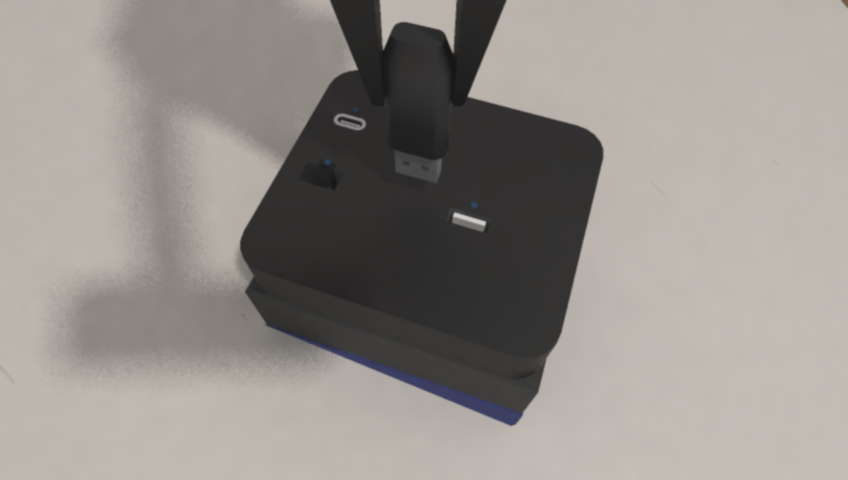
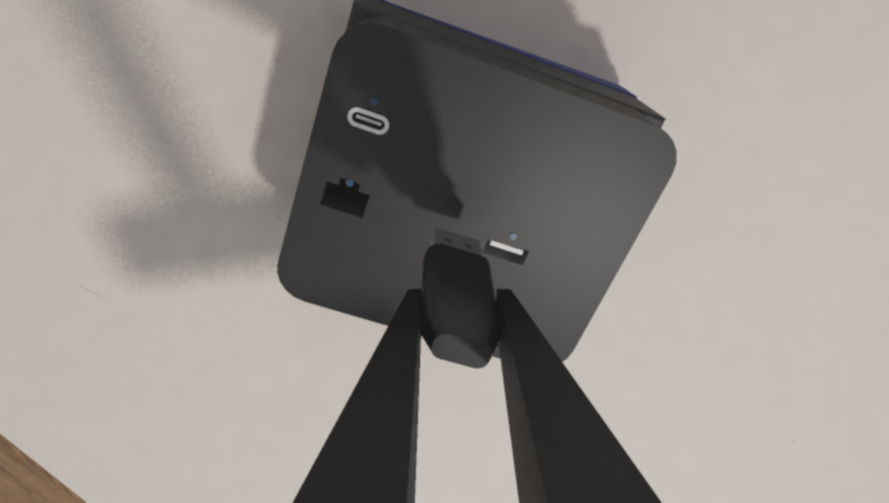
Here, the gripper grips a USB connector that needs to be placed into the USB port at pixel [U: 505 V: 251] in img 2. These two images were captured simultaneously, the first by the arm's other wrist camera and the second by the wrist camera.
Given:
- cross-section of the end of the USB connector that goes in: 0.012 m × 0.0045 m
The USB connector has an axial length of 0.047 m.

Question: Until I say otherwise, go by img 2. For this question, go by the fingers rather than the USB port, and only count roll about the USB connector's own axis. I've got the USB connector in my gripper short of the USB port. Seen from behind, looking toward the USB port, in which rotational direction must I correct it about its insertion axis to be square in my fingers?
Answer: Counter-clockwise
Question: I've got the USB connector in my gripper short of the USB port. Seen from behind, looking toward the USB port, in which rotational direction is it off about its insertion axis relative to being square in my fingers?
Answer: Clockwise
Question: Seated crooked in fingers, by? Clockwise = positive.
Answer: +18°
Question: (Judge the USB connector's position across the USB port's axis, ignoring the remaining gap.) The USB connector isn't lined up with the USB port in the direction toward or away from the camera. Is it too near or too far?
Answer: Too near
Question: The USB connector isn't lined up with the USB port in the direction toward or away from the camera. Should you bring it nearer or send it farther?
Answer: Farther
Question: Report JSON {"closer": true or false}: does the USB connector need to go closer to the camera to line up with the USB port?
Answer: {"closer": false}
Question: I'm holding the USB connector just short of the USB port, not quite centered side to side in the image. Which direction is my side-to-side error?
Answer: Leftward.
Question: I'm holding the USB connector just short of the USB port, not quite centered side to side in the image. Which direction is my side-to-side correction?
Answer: Rightward.
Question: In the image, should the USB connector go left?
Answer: No
